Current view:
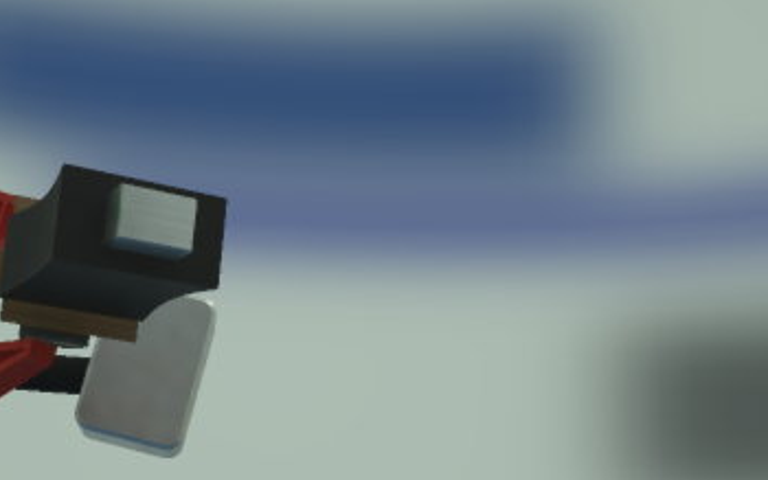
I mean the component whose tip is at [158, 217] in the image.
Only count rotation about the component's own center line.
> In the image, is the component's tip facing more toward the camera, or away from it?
toward
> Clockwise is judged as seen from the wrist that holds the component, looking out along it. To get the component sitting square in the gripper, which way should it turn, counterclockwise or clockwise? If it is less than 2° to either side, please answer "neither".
counterclockwise
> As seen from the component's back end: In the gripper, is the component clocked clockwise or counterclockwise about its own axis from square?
clockwise
